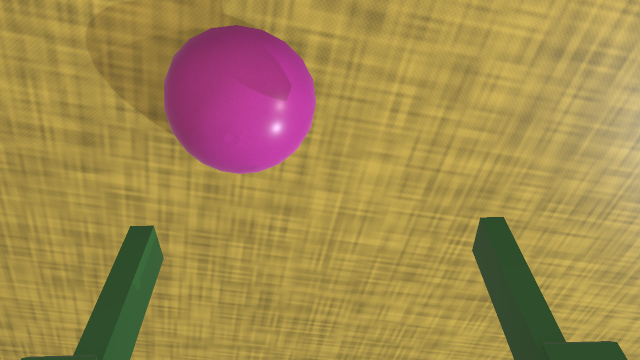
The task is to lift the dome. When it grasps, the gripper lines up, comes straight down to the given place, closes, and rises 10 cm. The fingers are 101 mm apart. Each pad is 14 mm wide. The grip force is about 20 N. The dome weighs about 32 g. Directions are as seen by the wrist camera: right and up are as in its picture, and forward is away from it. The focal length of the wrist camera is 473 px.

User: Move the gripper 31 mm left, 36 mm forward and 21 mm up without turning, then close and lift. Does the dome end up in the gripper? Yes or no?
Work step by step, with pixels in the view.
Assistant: Open fingertips: (114, 174) and (368, 168)
Their height above the table: 17 mm
Way in: clear.
The fingers overlap it by 8 mm from their tips.
They meet a corner or a slope.
That's too steep for friction to hold.
Answer: No

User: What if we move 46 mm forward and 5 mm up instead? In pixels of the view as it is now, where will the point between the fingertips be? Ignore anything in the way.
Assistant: (318, 210)

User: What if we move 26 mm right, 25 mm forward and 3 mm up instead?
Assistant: (387, 219)

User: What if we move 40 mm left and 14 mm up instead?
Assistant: (194, 190)
